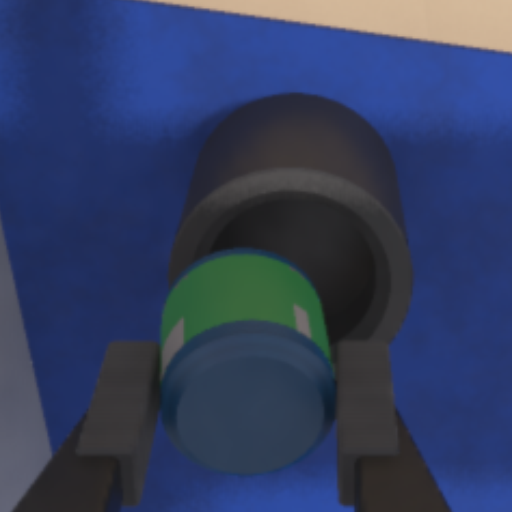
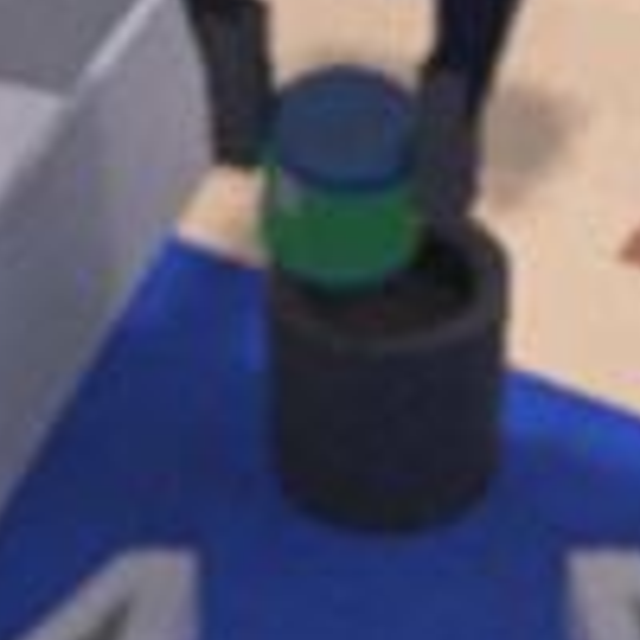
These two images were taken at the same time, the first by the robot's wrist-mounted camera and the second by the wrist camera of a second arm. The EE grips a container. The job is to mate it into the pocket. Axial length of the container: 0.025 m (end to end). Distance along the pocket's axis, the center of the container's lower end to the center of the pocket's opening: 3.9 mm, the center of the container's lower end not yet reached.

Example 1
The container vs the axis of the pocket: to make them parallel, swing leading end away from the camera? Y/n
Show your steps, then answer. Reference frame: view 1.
If it were straight, the container would be seen about 26° from end-on
It's seen about 32° from end-on
Its tail end leans 32 - 26 = 6° away from the camera, so its leading end points towards the camera
Answer: yes
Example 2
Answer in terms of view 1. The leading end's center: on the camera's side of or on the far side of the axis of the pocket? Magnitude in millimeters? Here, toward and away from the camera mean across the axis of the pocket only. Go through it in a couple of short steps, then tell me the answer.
View 1: leading end at (241, 310), pocket at (290, 284)
View 2: leading end at (338, 242), pocket at (389, 266)
Let g be the gap along the axis, d the offset away from view 1's camera, and s the offset to the right in view 1
s ≈ -6.6 mm
In view 1 it looks 4.0 mm out along the axis: 0.42 g + 0.91 d + 0.04 s = 4.0
In view 2 it looks 3.3 mm out along the axis: 0.77 g - 0.57 d - 0.28 s = 3.3
Solving: g = 4.0 mm, d = 2.8 mm
Answer: far side, 2.8 mm
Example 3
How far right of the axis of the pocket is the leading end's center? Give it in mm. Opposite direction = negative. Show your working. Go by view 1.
Leading end at (241, 310), pocket at (290, 284)
Gap along the axis ≈ 3.9 mm
Pushed straight in, it lands at (243, 298)
Its miss has a component of 46.1 px left
Scale that way ≈ 6.98 px/mm
Offset = 46.1 / 6.98 = 6.6 mm
Answer: -6.6
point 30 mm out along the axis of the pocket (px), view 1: (285, 389)
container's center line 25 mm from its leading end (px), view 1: (250, 416)
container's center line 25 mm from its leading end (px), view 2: (349, 110)
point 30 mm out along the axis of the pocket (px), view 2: (393, 90)
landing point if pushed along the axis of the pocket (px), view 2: (338, 263)
